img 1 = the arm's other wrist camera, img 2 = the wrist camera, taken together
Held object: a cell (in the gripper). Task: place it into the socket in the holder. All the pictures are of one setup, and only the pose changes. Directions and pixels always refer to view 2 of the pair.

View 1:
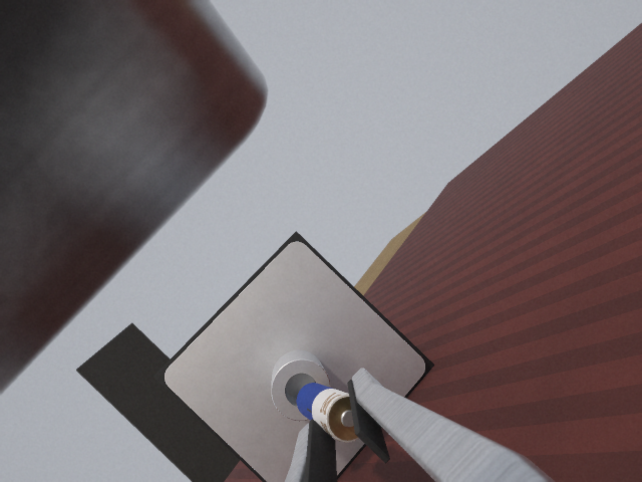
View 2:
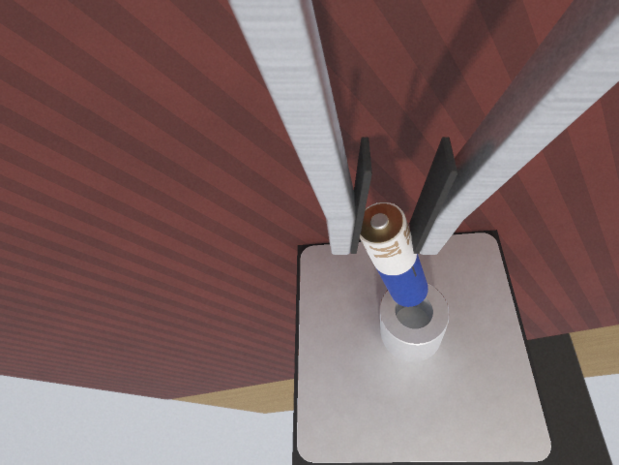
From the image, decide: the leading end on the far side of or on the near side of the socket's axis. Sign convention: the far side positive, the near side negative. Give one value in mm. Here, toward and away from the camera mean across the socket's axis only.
3

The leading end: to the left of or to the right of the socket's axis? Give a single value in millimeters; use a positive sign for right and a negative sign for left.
-3
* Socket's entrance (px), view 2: (413, 310)

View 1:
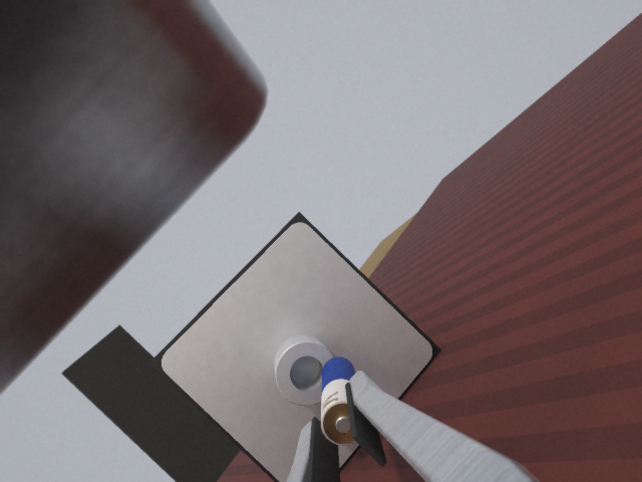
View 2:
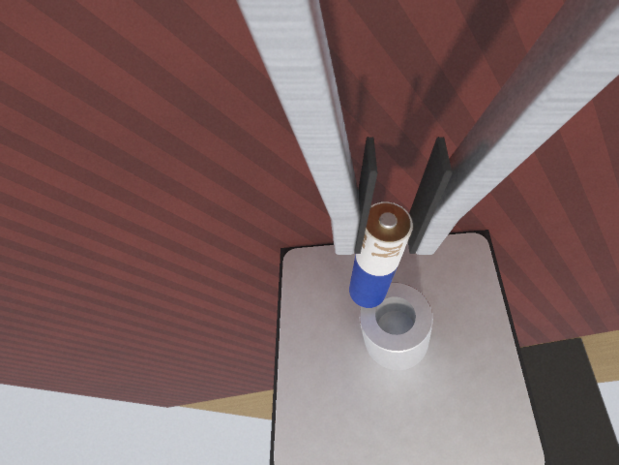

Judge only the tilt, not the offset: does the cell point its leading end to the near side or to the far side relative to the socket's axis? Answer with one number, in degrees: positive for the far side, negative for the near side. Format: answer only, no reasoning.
1

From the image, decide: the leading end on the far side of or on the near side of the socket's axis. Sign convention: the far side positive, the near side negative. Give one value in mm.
10

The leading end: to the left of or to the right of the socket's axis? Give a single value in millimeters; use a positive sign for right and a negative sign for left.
-9
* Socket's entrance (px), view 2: (395, 315)
